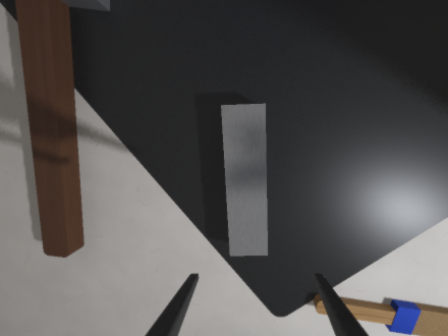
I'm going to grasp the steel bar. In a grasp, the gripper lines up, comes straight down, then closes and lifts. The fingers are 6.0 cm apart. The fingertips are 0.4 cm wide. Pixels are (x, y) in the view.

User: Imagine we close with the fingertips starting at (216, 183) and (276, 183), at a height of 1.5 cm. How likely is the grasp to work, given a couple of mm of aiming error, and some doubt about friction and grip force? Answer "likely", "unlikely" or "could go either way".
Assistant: likely
